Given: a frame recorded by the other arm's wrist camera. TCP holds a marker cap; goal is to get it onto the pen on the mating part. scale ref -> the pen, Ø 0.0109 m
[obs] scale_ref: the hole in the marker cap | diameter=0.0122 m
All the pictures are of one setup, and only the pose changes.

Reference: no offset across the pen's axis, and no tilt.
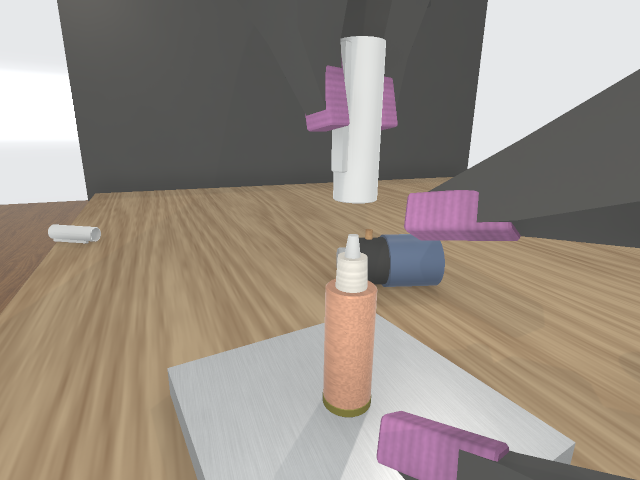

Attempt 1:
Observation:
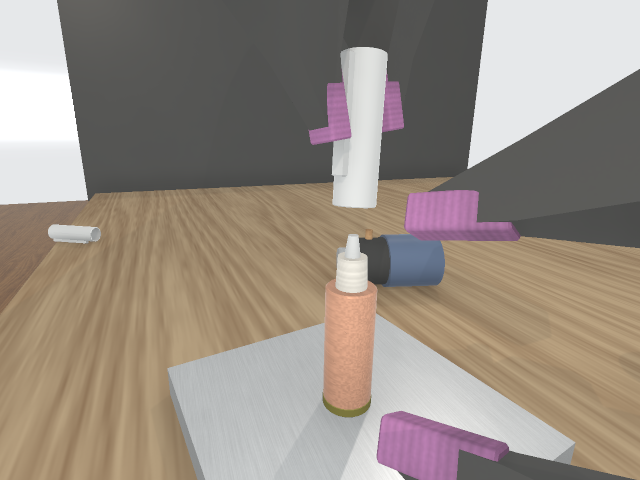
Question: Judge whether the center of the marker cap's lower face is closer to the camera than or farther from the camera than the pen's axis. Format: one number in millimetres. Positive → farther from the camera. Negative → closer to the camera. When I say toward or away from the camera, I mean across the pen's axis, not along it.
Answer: 0.0
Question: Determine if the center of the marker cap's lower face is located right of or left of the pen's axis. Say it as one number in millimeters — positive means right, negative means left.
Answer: -0.2
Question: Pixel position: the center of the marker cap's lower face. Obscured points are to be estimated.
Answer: [354, 206]
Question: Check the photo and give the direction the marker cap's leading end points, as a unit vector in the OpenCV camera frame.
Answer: [-0.05, 0.98, 0.17]

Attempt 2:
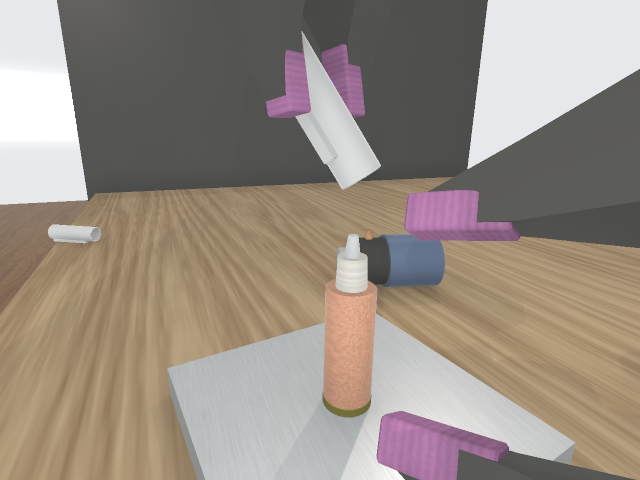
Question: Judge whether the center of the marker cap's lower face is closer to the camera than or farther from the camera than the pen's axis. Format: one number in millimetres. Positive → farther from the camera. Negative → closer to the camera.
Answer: -1.0
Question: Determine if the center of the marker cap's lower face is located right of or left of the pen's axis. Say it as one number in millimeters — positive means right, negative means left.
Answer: 1.9
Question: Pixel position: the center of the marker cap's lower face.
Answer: [361, 178]
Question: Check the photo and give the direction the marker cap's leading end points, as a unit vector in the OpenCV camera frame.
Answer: [0.53, 0.84, 0.12]
